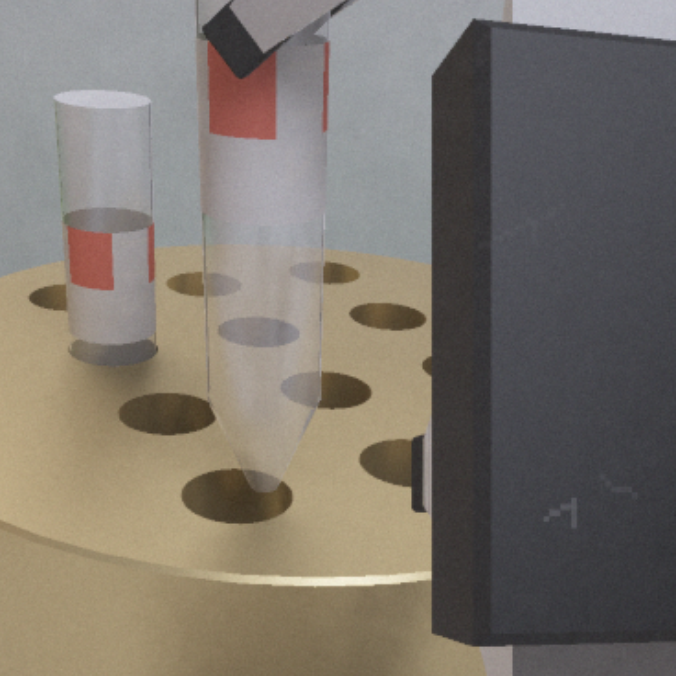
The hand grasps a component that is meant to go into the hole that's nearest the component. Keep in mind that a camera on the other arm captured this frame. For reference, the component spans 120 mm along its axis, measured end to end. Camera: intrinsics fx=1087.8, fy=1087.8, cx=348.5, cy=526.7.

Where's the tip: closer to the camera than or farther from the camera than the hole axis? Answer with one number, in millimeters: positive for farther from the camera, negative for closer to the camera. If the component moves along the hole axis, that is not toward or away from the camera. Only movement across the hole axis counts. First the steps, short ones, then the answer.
Tip at (264, 486), hole at (237, 495)
Gap along the axis ≈ 2.4 mm
Pushed straight in, it lands at (263, 495)
Its miss has a component of 0.3 px farther from the camera
Scale that way ≈ 2.25 px/mm
Offset = 0.3 / 2.25 = 0.1 mm
Answer: 0.1
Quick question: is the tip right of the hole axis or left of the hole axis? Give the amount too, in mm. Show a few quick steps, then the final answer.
Tip at (264, 486), hole at (237, 495)
Gap along the axis ≈ 2.4 mm
Pushed straight in, it lands at (263, 495)
Its miss has a component of 26.4 px right
Scale that way ≈ 4.58 px/mm
Offset = 26.4 / 4.58 = 5.8 mm
Answer: Right, 5.8 mm
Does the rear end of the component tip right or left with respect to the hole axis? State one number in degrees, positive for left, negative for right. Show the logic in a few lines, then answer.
Tip at (264, 486)
50 mm back along its center line: (263, 260)
If it were straight, that would be at (272, 261)
The difference has a component of 8.7 px left
At about 5.15 px/mm, that's 8.7 / 5.15 = 1.7 mm
Its rear end leans asin(1.7 / 50) = 2° that way, so its tip points right
Answer: 2
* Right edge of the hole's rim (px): (293, 496)
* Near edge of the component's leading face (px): (264, 492)
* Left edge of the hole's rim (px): (181, 493)
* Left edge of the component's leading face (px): (250, 486)
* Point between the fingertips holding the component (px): (248, 43)
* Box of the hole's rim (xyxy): [181, 468, 293, 523]
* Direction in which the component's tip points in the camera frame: [-0.04, 0.86, 0.50]
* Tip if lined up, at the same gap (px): (237, 485)
